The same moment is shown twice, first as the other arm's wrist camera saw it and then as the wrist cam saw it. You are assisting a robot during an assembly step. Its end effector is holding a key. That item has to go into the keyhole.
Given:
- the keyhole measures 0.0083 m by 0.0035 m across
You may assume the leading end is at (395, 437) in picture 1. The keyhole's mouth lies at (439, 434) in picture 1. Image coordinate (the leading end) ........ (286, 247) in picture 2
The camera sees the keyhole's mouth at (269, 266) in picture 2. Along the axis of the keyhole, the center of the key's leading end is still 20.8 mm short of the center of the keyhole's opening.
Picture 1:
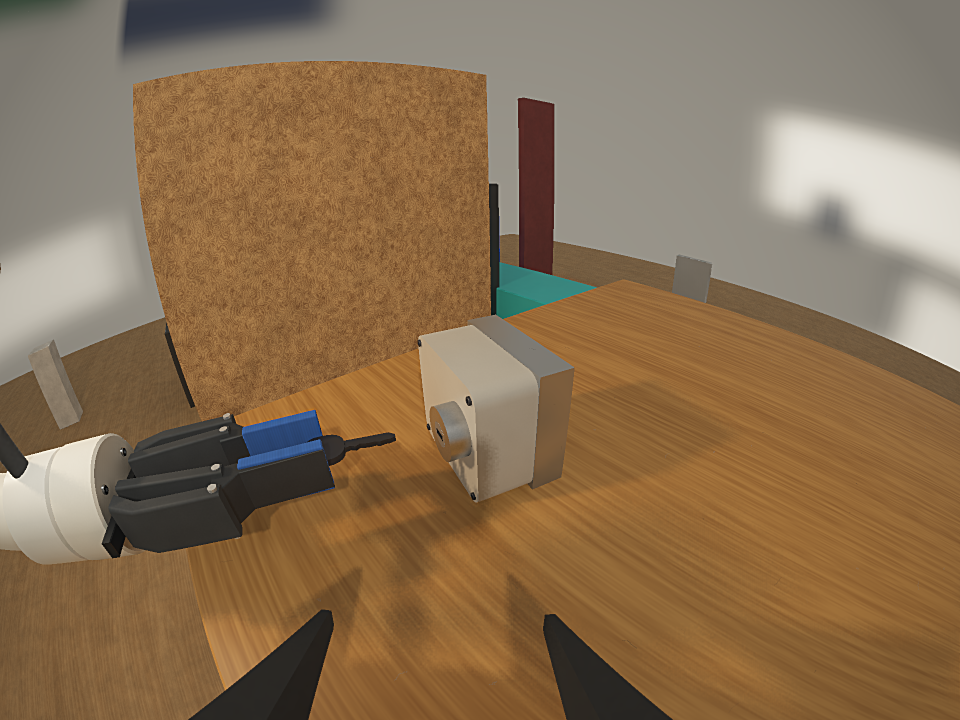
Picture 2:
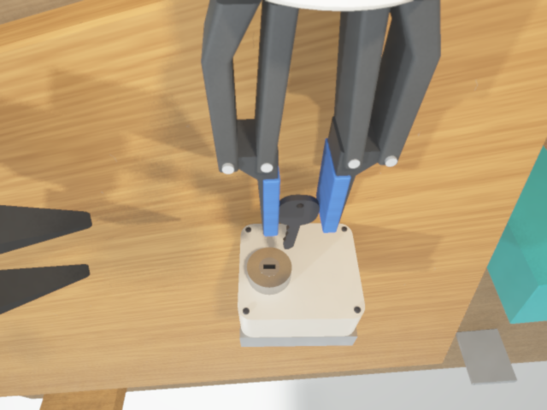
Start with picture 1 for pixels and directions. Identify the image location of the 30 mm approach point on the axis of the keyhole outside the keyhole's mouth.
(382, 450)
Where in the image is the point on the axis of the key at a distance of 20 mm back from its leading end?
(357, 444)
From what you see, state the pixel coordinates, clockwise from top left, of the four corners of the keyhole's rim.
(436, 427), (442, 436), (442, 441), (437, 432)
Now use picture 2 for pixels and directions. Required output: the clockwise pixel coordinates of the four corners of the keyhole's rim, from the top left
(263, 264), (275, 264), (275, 268), (263, 269)
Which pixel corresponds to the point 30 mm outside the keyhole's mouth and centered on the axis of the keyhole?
(269, 242)
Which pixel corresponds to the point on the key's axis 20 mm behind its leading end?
(291, 229)
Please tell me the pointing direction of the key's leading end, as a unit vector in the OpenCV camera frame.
[-0.13, 0.61, 0.79]
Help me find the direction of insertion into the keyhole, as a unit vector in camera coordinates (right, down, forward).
[-0.01, 0.61, 0.79]
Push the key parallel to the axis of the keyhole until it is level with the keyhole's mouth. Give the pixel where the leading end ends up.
(284, 263)
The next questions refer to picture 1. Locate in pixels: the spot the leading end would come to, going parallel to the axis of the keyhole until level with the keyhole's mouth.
(433, 426)
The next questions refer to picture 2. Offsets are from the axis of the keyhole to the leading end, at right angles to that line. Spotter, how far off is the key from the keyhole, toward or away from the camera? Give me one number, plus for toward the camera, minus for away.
-2.6 mm
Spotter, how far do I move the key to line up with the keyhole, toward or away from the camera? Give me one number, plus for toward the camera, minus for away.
+2.6 mm
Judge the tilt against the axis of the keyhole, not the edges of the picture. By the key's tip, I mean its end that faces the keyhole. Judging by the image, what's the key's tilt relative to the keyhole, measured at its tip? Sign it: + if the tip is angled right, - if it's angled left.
-7°
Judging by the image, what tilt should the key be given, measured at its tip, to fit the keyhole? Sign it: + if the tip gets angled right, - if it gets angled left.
7°
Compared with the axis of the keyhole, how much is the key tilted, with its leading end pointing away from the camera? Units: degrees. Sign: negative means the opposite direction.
0
